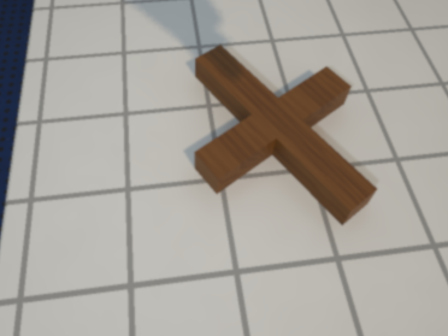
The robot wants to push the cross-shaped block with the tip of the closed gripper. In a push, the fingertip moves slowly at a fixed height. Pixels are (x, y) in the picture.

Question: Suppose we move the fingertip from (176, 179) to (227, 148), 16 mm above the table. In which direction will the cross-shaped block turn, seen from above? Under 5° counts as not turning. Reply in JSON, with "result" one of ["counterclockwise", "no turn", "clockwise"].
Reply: {"result": "no turn"}
